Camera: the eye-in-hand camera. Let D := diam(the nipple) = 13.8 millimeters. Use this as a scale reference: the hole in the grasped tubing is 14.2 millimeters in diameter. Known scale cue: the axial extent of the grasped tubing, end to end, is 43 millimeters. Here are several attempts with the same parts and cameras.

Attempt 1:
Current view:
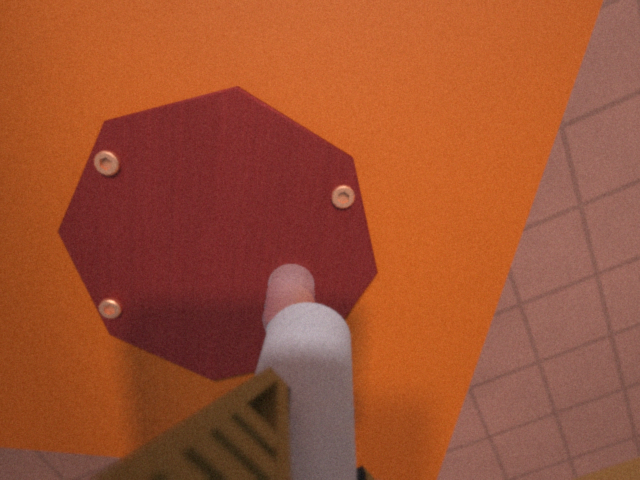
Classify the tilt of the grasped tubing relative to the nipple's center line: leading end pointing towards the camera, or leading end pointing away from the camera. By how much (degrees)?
Away, 1°
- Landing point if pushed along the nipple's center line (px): x=308, y=312

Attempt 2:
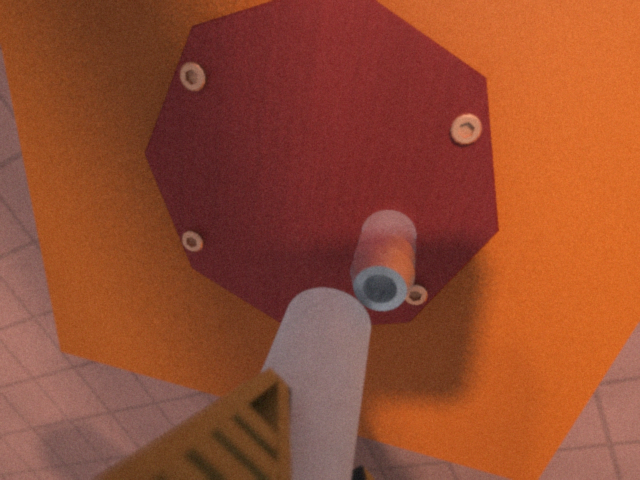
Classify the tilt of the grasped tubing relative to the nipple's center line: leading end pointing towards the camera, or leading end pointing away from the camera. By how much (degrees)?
Towards, 2°
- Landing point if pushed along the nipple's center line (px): x=329, y=318

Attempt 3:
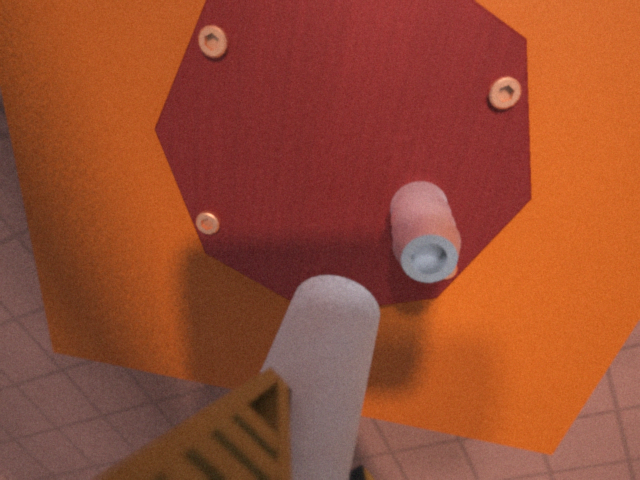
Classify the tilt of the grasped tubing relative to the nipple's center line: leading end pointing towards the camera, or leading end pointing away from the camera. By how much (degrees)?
Towards, 8°
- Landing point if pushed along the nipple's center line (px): x=337, y=302

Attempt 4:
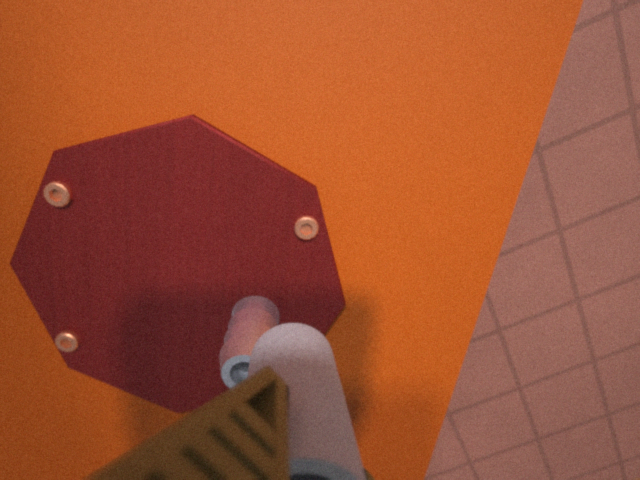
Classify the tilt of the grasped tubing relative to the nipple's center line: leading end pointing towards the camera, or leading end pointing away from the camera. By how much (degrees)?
Away, 11°
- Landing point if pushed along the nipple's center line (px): x=292, y=350

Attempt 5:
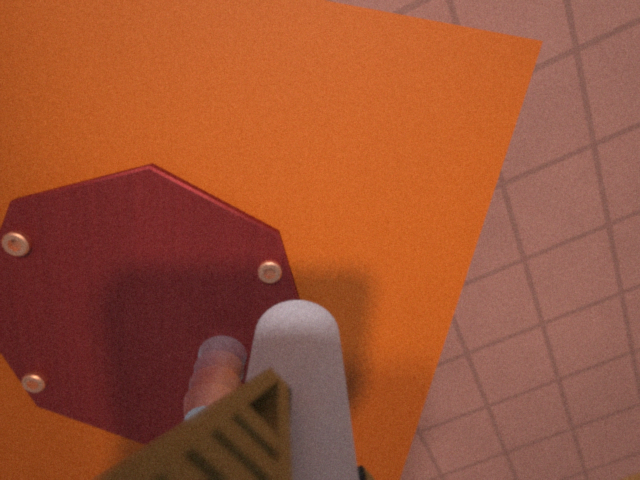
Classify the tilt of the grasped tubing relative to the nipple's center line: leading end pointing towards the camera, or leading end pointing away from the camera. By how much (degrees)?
Away, 2°
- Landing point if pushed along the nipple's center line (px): x=297, y=334

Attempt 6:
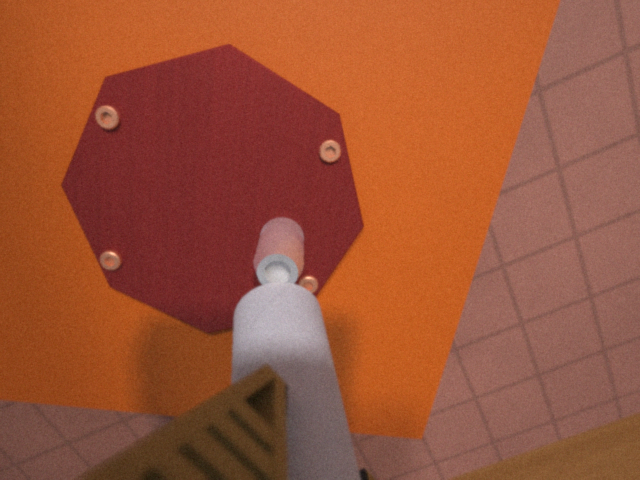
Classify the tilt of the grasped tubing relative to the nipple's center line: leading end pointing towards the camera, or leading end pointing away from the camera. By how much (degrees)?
Towards, 8°
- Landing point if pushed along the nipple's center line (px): x=283, y=269

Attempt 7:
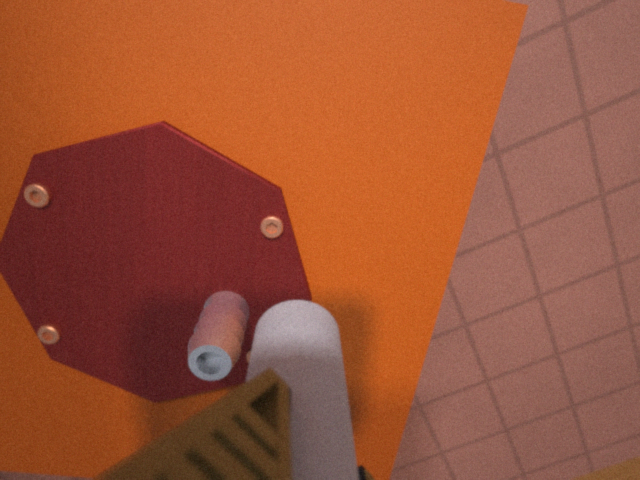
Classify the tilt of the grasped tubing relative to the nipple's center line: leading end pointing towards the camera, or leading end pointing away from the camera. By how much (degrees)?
0°
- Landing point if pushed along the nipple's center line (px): x=297, y=310
